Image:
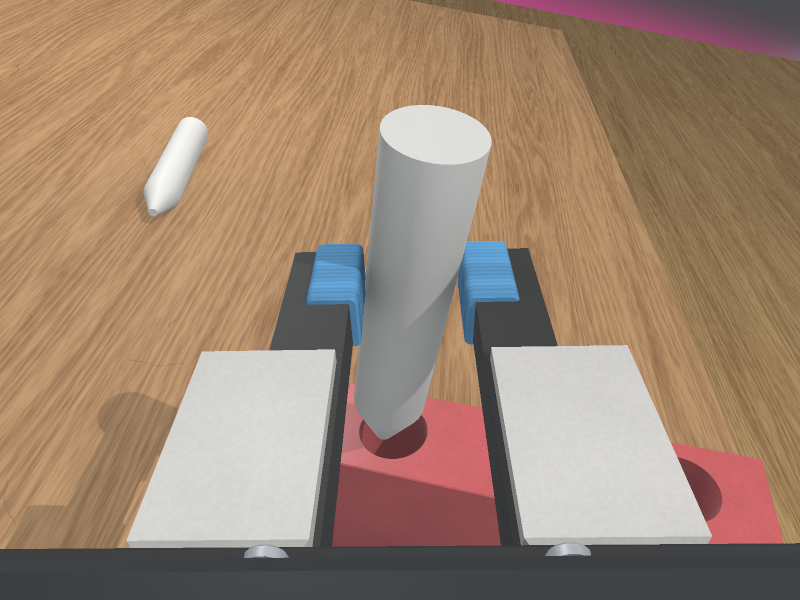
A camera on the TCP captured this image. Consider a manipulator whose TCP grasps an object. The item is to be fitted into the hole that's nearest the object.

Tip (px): [383, 432]

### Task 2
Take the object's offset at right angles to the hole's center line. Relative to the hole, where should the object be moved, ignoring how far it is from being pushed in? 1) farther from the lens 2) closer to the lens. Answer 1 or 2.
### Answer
1

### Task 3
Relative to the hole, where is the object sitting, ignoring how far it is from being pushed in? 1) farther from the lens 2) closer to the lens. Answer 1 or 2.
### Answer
2
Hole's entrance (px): [393, 430]

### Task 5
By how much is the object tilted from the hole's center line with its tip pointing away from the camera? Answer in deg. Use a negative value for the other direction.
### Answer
8
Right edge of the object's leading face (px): [391, 432]

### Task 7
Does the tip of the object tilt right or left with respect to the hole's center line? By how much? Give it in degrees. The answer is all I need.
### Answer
7° left
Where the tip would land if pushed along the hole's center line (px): [384, 440]

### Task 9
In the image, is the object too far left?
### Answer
Yes

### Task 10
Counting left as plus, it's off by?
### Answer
3.2 mm
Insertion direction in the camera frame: [0.03, 0.78, 0.62]
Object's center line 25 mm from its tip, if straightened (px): [379, 377]
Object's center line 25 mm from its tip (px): [391, 386]
